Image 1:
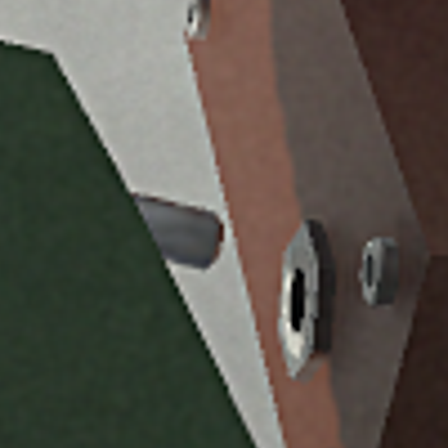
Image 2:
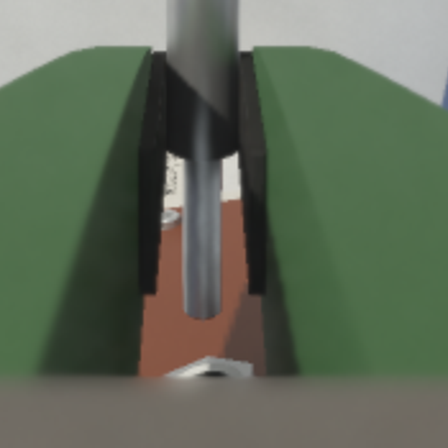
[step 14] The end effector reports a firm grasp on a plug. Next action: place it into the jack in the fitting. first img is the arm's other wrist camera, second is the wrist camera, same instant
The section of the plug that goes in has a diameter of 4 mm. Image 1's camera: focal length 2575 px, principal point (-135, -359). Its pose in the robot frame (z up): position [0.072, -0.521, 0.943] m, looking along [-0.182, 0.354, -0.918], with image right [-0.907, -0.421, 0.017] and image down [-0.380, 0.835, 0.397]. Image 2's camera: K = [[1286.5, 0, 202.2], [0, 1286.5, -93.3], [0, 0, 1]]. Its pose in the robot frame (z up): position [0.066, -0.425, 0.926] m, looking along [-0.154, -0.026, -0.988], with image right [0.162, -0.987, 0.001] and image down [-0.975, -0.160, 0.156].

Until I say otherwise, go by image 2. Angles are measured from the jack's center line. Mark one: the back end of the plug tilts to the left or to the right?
right
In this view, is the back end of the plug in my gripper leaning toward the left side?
No
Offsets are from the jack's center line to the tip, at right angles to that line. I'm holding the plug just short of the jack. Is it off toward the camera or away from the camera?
It's off away from the camera.
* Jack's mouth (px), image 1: (297, 299)
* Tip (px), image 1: (216, 242)
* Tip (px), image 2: (202, 314)
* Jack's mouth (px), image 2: (208, 382)
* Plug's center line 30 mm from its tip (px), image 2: (202, 34)
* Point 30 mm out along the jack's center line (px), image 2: (166, 99)
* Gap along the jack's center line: 5 mm
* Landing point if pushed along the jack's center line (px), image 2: (208, 356)
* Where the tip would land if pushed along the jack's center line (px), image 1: (284, 249)
